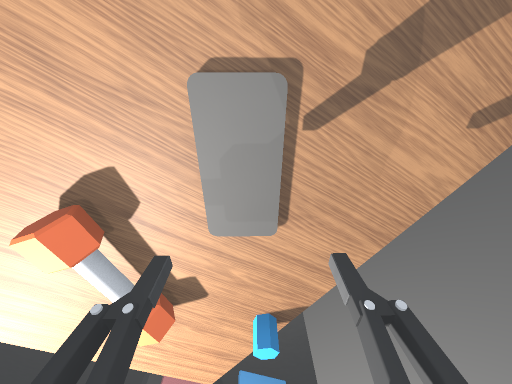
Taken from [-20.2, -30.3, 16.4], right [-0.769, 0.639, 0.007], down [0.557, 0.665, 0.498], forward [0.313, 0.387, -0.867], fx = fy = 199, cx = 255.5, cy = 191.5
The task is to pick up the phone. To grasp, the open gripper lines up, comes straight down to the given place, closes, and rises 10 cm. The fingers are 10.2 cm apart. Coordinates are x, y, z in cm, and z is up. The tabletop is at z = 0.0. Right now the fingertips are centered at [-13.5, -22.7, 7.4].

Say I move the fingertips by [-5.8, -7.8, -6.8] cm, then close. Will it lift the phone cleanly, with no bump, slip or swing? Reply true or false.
true
